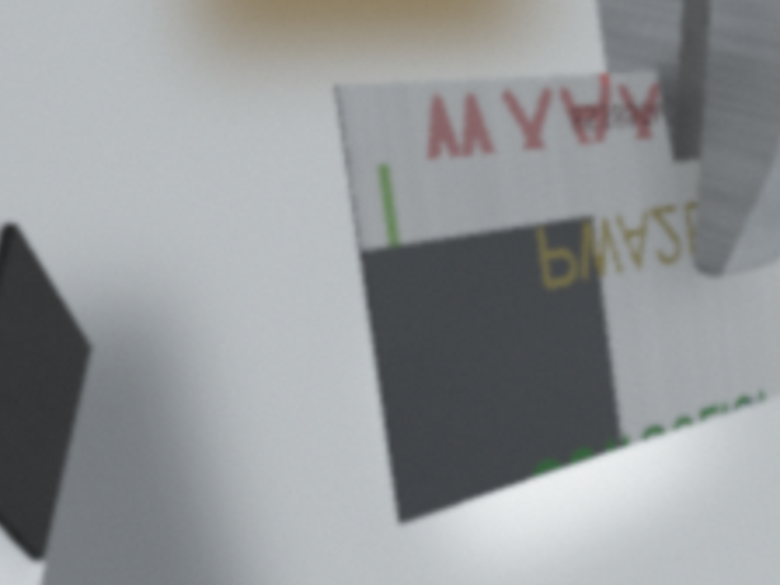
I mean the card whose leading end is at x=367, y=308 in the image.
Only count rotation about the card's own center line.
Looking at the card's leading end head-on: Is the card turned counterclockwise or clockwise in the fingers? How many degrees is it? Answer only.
19° counterclockwise

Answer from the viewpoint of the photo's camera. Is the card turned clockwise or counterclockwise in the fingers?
Counterclockwise
